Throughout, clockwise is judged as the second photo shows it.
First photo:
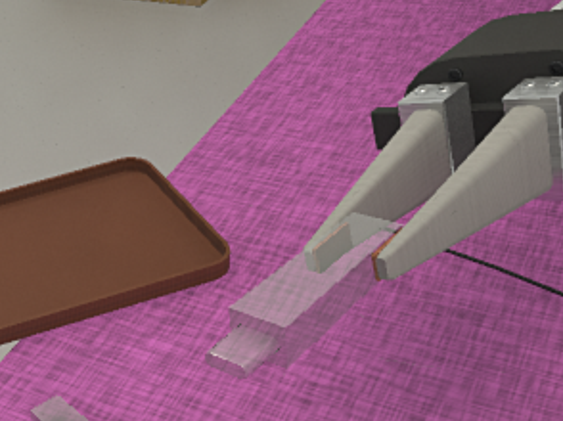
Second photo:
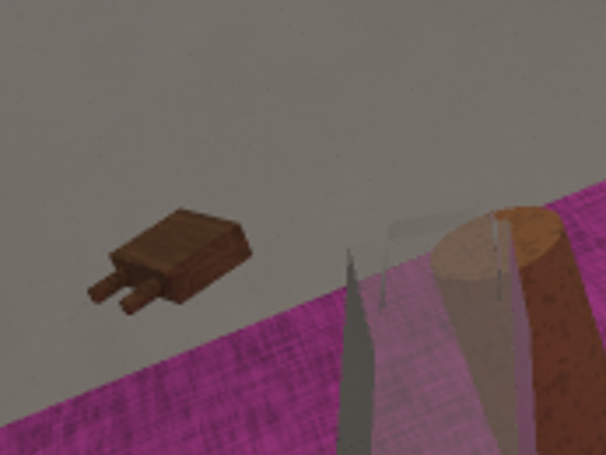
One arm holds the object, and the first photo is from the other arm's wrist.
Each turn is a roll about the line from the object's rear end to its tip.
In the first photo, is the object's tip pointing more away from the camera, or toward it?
toward

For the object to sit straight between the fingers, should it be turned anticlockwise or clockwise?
clockwise
